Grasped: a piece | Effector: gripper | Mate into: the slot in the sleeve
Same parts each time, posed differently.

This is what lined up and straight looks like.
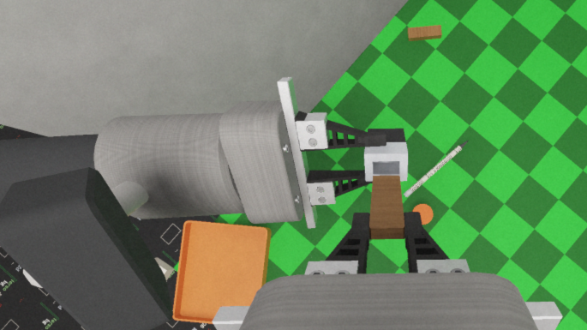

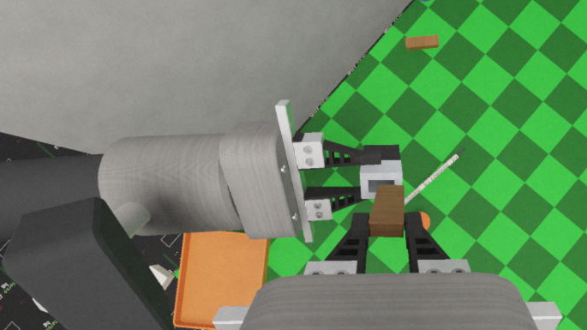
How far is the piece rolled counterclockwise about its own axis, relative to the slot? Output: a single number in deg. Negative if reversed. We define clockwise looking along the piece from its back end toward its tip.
0

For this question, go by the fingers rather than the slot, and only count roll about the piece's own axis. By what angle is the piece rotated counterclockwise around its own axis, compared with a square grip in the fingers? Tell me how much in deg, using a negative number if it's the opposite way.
0

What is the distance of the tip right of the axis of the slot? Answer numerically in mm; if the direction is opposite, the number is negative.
6

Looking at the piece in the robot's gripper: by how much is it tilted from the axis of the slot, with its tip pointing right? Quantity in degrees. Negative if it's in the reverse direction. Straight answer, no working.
4

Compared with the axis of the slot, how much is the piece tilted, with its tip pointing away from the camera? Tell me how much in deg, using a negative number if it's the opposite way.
9

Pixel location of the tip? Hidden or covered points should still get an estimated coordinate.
[391, 190]

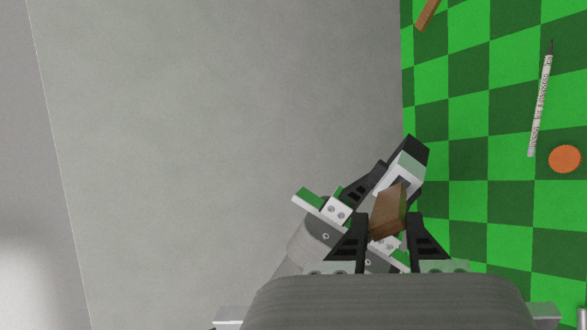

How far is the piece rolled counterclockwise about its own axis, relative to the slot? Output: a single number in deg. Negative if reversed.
-28

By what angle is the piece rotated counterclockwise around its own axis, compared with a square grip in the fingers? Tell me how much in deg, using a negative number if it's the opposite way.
26

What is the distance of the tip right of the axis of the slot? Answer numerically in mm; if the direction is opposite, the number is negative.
-2

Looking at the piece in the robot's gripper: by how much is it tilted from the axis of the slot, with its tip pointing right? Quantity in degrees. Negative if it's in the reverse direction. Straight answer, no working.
-3

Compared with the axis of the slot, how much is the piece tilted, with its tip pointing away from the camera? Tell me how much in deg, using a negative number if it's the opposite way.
14

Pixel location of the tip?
[392, 192]

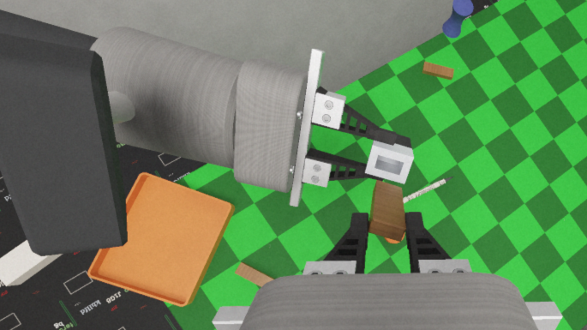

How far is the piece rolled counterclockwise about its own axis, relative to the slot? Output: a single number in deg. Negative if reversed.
-2

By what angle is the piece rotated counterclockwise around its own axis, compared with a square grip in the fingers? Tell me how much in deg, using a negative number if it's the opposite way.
-19

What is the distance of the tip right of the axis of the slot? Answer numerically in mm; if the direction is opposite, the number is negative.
0

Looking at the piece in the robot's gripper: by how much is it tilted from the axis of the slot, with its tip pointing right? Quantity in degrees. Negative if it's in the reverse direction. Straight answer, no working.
-1

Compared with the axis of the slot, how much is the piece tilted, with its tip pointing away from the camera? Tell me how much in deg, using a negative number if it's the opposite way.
2

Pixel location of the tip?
[387, 188]

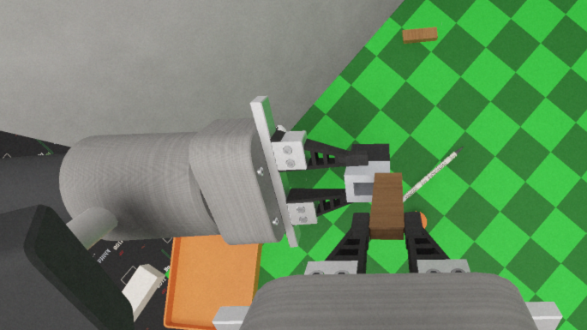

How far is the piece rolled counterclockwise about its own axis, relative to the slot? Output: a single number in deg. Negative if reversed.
0

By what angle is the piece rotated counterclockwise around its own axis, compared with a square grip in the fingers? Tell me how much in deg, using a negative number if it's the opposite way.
0

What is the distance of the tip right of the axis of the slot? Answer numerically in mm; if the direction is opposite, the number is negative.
12

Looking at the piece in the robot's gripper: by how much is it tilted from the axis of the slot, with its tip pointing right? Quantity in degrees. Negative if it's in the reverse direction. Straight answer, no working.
1

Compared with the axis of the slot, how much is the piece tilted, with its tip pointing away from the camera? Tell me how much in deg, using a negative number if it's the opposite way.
-2

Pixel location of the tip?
[388, 177]

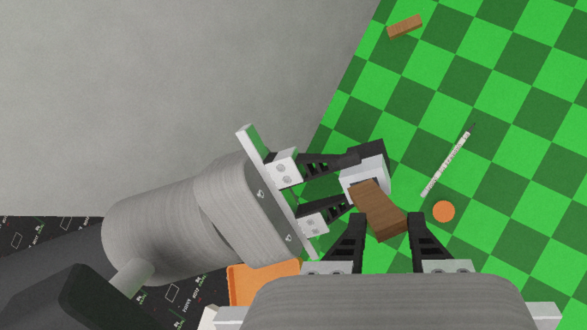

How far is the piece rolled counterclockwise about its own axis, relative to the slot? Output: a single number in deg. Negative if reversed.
-3

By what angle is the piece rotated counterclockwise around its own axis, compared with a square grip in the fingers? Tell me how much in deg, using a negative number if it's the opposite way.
14

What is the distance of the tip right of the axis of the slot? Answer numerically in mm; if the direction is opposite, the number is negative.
-2

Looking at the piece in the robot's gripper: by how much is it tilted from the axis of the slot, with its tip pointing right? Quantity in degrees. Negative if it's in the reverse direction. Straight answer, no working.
-20

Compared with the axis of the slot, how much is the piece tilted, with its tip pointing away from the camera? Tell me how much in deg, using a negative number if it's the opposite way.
9

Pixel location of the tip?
[360, 188]

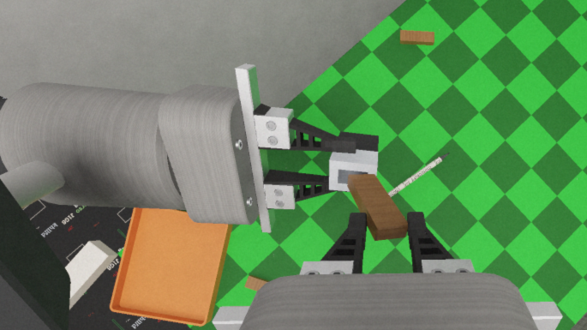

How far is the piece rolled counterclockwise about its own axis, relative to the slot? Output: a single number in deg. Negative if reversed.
-3

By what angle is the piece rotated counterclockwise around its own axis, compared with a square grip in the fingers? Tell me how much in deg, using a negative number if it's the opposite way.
-11

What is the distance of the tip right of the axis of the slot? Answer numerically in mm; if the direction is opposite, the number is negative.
5

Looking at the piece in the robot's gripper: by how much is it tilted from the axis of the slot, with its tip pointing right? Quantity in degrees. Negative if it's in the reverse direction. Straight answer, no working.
-21

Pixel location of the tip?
[360, 179]

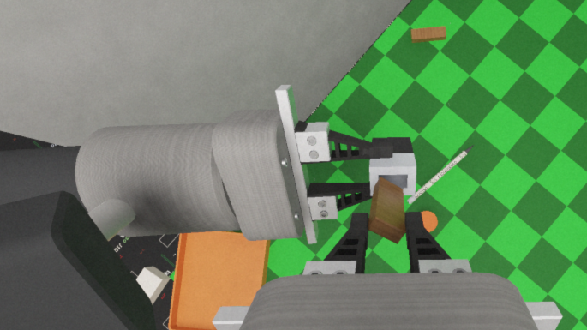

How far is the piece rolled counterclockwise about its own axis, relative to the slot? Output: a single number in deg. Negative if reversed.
-31

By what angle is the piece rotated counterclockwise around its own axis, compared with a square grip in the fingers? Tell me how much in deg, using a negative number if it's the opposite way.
-31

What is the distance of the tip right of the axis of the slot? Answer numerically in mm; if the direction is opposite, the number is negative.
-3

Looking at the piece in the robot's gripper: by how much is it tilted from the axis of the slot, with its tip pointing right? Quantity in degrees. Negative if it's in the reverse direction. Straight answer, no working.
1

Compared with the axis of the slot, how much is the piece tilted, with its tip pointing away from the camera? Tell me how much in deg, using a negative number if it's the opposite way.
7

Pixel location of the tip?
[388, 187]
